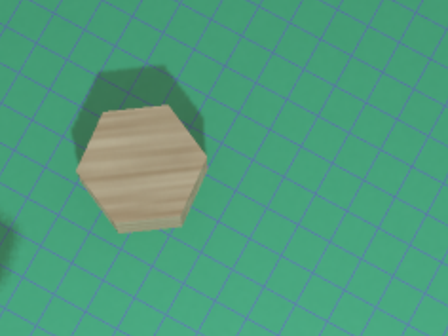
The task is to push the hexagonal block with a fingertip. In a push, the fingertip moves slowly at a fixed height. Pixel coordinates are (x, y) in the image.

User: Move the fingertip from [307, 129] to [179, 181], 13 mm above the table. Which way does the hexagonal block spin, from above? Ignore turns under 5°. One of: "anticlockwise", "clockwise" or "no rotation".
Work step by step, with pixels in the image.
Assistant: In the image, it goes mostly left.
The center of mass is at [143, 170].
The push's line passes below the center of mass.
Pushing left, below the center of mass, turns it clockwise.
Answer: clockwise
